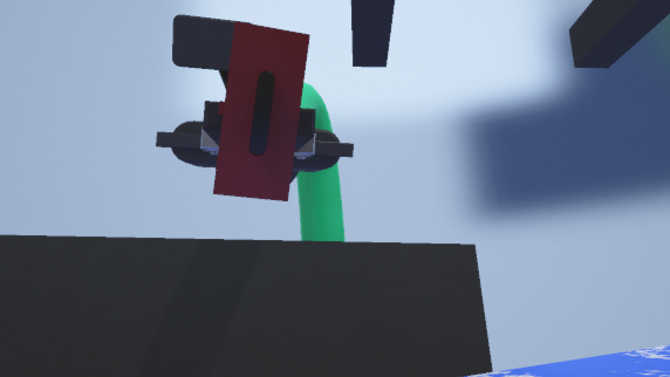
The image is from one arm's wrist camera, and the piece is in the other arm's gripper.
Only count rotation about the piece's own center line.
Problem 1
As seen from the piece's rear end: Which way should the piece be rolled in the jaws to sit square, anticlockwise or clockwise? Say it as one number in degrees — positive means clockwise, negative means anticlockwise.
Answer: 4
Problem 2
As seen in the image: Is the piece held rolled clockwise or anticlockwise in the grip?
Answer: Clockwise
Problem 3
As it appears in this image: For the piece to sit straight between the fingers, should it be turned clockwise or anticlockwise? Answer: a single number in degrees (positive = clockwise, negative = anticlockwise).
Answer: -4
